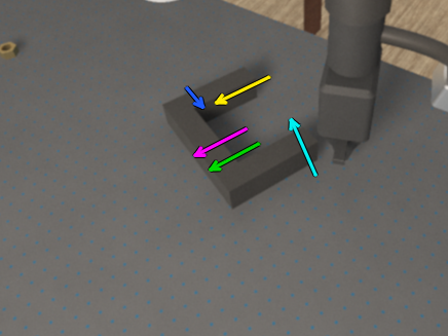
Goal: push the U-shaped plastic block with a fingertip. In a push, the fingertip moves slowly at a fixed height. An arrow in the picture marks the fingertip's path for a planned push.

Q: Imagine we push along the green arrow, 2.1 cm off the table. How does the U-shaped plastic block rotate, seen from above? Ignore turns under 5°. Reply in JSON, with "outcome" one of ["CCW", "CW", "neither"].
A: {"outcome": "CW"}
